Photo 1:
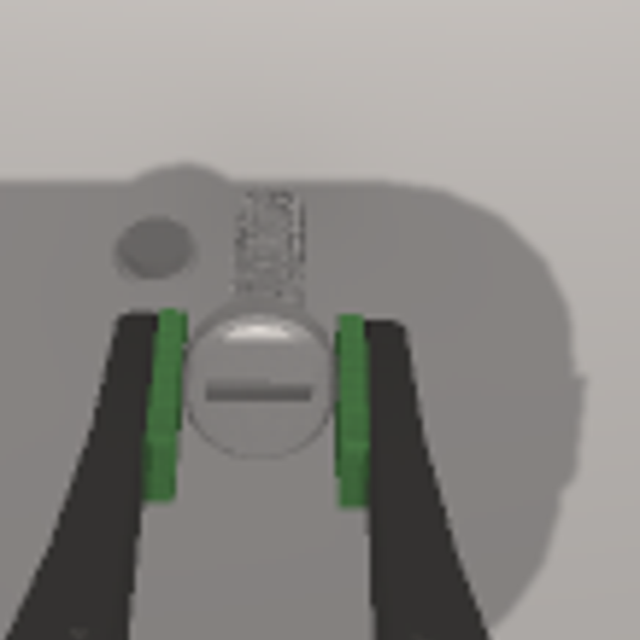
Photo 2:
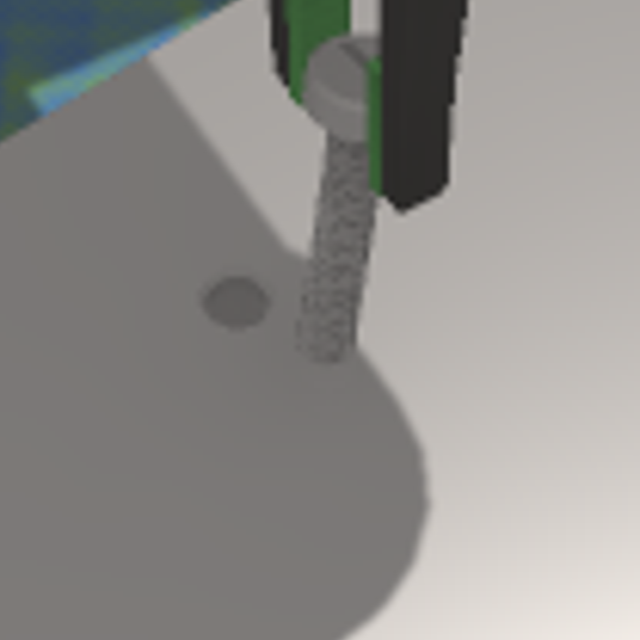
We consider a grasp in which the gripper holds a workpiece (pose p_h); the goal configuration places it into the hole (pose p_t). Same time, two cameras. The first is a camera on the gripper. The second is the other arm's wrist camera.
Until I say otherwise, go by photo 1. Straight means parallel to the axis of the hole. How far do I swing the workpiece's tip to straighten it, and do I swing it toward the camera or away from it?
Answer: 12°, toward the camera

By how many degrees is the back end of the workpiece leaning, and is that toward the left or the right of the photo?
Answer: 5°, toward the left.

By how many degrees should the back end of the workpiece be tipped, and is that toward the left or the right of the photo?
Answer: 5°, toward the right.

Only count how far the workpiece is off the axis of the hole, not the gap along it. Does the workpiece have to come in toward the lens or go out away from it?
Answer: out

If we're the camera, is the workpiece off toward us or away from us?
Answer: toward us

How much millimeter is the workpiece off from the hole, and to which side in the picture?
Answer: 10.6 mm to the right

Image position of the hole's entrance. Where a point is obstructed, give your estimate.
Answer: (156, 254)

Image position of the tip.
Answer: (272, 214)

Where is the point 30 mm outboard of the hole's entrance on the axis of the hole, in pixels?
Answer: (172, 465)

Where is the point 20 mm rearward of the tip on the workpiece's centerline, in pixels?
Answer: (265, 302)

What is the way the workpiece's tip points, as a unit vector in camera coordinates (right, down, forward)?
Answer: [0.01, -0.19, 0.98]

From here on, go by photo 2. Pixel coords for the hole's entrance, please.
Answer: (236, 297)

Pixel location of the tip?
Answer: (325, 345)

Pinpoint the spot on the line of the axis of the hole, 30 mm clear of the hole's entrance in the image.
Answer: (233, 119)

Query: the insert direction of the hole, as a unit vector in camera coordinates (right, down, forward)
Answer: [0.01, 0.53, 0.85]

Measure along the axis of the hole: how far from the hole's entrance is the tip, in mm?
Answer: 0.7 mm

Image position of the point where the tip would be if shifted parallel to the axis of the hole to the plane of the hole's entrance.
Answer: (325, 349)

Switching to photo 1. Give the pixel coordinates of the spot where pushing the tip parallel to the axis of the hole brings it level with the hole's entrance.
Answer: (271, 210)
